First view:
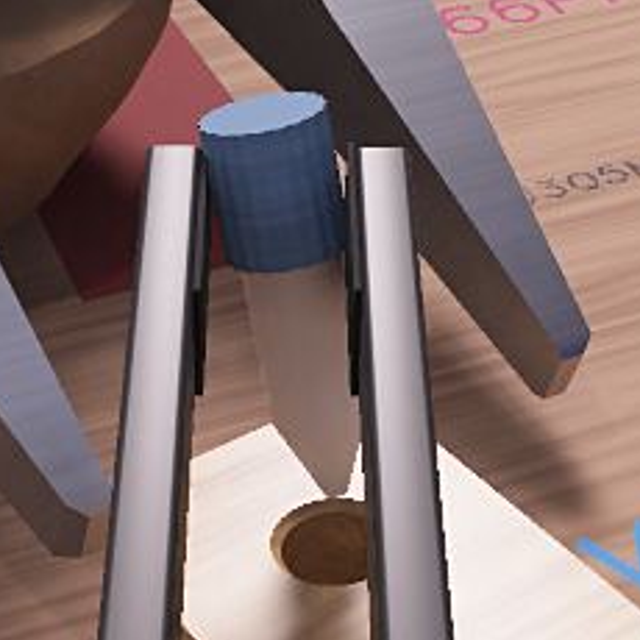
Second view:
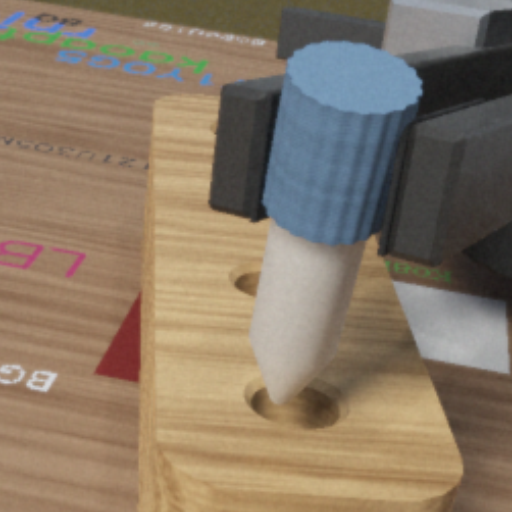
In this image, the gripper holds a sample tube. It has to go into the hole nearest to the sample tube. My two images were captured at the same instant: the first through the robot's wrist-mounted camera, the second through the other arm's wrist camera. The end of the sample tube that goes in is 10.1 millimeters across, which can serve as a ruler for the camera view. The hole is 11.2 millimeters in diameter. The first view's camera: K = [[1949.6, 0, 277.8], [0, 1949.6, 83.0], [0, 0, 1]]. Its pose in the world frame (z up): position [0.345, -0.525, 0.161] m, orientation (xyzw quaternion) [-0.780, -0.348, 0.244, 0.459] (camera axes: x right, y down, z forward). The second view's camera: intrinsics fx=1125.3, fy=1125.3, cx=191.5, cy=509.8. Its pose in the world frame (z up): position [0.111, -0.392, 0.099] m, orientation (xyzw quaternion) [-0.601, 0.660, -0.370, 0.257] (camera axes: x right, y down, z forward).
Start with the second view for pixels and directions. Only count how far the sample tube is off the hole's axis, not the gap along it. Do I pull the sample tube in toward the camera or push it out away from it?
Push it out away from the camera, 4 mm.

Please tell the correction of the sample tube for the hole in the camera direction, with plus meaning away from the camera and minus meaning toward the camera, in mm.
+4 mm
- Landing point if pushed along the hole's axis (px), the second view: (277, 414)
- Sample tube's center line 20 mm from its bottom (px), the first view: (301, 313)
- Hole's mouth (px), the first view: (335, 540)
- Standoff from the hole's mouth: 2 mm
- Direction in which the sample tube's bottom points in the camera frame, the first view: [0.18, 0.95, 0.27]

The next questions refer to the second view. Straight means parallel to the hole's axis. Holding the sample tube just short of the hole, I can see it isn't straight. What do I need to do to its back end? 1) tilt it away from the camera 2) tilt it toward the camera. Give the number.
1

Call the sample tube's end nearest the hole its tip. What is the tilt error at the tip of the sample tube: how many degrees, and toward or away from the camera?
13° away from the camera
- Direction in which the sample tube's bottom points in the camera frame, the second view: [-0.11, 0.64, 0.76]
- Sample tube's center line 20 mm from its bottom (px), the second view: (311, 262)
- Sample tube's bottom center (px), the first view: (336, 491)
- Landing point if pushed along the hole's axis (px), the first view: (337, 509)

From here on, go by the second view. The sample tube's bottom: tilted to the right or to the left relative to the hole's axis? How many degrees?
Left, 2°
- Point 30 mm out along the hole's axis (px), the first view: (319, 291)
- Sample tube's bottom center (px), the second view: (280, 397)
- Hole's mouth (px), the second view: (296, 399)
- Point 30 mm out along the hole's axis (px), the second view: (342, 161)
